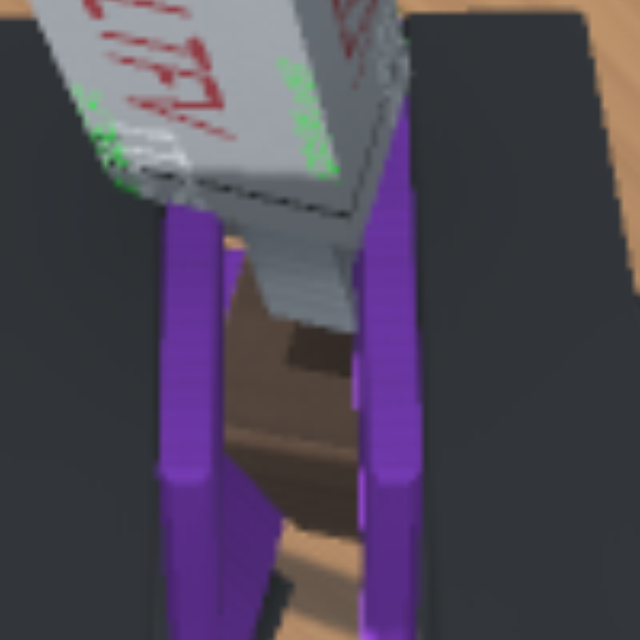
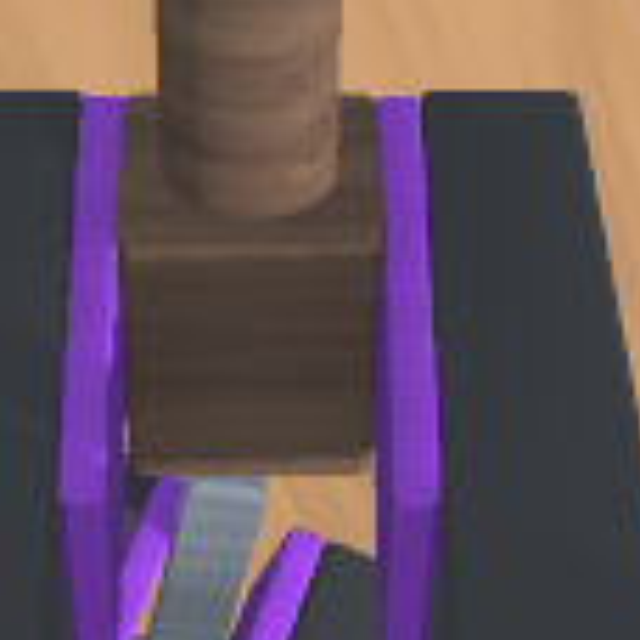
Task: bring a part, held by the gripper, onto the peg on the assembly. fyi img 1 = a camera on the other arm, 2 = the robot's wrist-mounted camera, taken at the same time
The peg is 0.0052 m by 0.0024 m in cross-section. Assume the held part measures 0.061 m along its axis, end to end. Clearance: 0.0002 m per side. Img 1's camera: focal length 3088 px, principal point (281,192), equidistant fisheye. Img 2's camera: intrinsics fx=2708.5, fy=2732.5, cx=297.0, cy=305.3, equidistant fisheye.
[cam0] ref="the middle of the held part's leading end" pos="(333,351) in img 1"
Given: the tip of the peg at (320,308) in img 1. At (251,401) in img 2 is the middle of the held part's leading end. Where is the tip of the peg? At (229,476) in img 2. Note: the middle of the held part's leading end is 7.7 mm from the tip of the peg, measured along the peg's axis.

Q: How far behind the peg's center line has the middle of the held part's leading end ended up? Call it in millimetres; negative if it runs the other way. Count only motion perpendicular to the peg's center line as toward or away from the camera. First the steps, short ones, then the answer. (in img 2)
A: Img 2: leading end at (251,401), peg at (229,476)
Img 1: leading end at (333,351), peg at (320,308)
Let g be the gap along the axis, d the offset away from img 2's camera, and s the offset to the right in img 2
s ≈ 0.1 mm
In img 2 it looks 4.9 mm out along the axis: 0.63 g + 0.78 d = 4.9
In img 1 it looks 2.6 mm out along the axis: 0.35 g - 0.88 d - 0.33 s = 2.6
Solving: g = 7.7 mm, d = 0.1 mm
Answer: 0.1
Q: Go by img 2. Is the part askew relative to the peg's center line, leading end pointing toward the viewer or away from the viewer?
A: Away
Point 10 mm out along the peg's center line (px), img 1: (338,363)
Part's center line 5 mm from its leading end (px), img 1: (355,380)
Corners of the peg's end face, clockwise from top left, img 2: (199,465), (259,472), (259,487), (199,480)
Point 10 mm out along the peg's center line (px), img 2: (256,377)
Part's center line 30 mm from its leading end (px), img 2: (248,46)
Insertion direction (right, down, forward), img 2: [-0.18, 0.65, 0.74]
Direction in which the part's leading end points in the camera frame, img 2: [-0.01, 0.66, 0.75]
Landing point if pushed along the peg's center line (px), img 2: (230,476)
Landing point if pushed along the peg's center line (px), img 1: (319,307)
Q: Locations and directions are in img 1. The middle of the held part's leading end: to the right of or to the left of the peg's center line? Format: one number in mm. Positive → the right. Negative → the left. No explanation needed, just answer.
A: -0.1
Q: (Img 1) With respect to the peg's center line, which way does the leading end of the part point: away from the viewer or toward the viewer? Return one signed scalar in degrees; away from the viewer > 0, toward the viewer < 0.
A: 5
